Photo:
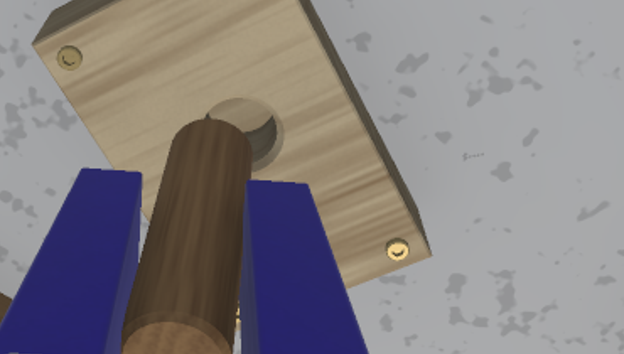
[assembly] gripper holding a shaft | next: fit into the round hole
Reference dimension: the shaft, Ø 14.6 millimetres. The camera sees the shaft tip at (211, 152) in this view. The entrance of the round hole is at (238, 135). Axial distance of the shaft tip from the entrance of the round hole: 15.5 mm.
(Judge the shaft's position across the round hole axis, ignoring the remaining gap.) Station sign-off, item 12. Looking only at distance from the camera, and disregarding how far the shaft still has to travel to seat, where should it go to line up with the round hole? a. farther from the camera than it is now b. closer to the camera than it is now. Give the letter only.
a
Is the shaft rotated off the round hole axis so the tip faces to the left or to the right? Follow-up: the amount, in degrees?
2.6 degrees right
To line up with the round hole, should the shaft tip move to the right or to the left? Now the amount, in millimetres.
4.8 mm right
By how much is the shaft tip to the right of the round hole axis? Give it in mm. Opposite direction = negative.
-4.8
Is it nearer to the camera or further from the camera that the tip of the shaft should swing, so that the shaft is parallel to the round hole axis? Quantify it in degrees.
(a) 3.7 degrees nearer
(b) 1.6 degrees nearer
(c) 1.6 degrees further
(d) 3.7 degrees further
c
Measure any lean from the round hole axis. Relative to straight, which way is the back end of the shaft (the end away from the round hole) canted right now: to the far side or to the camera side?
Far side
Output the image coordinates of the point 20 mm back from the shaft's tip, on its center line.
(199, 217)
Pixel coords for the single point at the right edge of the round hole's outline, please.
(277, 138)
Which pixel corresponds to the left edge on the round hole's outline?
(200, 132)
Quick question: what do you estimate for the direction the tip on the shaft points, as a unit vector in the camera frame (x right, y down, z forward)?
[0.12, -0.45, 0.88]
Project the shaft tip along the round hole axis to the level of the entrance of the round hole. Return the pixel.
(215, 113)
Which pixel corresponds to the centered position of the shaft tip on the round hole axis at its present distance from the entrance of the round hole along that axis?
(237, 175)
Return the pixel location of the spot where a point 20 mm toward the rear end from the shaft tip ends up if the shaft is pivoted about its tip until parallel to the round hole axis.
(205, 214)
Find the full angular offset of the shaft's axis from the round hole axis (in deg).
3.1
